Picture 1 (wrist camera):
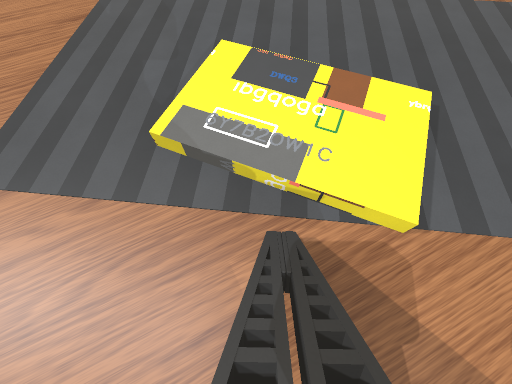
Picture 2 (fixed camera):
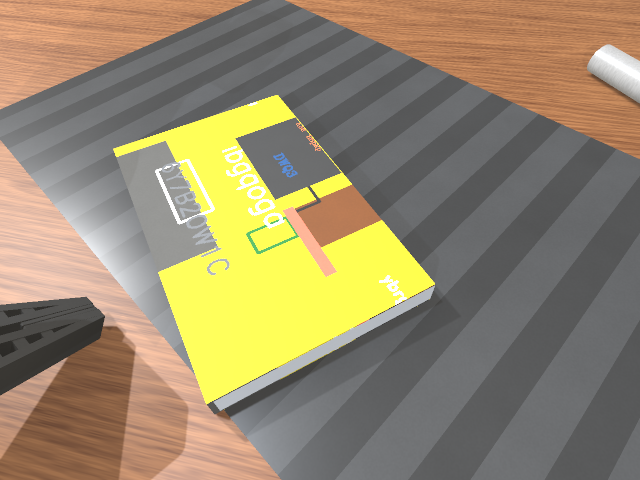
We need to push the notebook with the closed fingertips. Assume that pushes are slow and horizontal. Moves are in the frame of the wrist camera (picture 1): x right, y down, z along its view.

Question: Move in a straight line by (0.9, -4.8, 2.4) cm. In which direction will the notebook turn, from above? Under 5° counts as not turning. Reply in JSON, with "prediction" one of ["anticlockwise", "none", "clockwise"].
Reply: {"prediction": "none"}
